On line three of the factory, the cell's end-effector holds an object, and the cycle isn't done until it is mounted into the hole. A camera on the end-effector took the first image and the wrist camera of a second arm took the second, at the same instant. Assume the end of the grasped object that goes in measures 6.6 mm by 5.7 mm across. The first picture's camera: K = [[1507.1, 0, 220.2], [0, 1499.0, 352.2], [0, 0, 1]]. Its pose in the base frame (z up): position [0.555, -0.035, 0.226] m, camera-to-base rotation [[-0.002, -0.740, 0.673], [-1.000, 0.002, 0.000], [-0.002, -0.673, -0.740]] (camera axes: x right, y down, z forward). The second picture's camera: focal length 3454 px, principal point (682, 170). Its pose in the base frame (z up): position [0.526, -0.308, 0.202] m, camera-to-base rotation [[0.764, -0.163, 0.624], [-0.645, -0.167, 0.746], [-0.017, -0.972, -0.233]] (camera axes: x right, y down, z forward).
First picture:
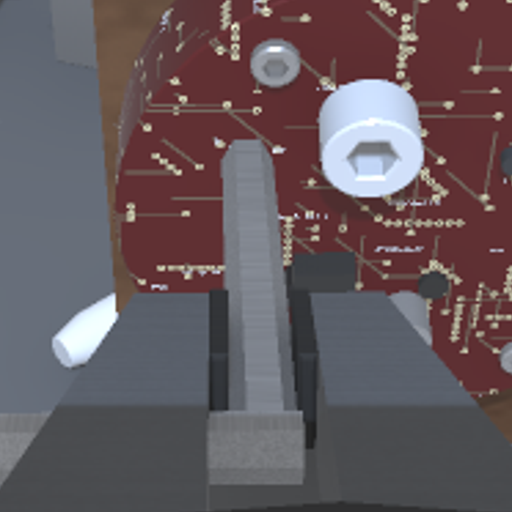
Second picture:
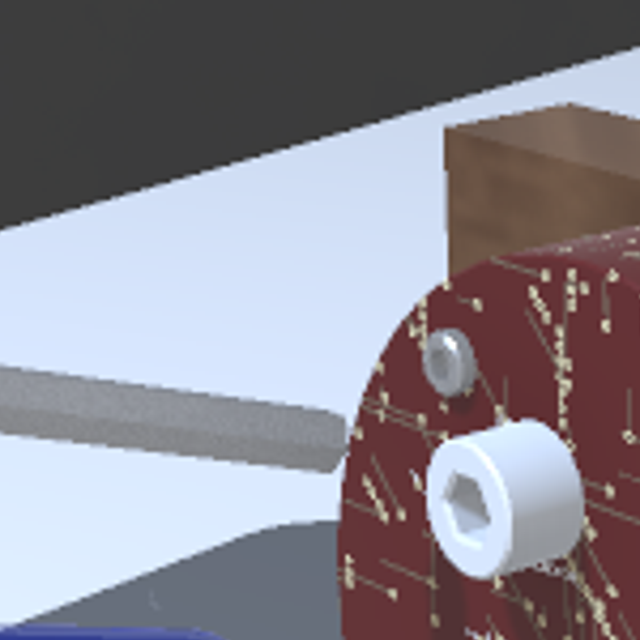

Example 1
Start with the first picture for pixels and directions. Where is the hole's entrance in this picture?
(372, 161)
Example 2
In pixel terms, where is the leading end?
(247, 158)
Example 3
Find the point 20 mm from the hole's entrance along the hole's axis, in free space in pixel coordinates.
(383, 265)
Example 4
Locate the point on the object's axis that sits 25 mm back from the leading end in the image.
(252, 238)
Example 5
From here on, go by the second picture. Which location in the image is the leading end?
(332, 442)
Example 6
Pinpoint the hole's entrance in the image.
(465, 510)
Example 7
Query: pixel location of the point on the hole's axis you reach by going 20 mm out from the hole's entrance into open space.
(290, 559)
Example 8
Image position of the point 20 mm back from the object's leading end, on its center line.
(163, 420)
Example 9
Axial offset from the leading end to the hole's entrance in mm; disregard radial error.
3.6 mm
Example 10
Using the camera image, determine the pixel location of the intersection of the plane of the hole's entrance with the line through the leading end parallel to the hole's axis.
(362, 434)
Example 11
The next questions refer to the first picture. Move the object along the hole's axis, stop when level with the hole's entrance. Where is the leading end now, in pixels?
(246, 141)
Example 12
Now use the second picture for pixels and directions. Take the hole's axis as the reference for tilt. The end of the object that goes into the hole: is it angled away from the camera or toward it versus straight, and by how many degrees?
Away from the camera, 8°
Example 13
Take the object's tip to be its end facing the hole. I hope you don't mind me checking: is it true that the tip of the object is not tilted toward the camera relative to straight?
Yes
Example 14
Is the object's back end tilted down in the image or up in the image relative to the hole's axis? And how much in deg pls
17 degrees up
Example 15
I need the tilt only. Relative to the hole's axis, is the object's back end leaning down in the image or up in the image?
up
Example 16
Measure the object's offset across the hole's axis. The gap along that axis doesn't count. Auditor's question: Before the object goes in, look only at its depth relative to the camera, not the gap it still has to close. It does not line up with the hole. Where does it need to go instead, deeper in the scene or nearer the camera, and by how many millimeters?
Nearer the camera, 14.3 mm
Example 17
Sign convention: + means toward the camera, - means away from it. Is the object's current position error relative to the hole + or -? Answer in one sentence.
The error is -.
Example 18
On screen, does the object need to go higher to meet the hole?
No
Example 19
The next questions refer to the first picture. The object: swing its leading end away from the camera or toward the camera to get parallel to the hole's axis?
toward
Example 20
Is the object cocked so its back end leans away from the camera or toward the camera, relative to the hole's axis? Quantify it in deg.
19 degrees toward
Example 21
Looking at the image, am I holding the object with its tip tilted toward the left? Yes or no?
Yes
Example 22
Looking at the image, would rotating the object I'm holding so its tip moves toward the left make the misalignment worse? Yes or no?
Yes
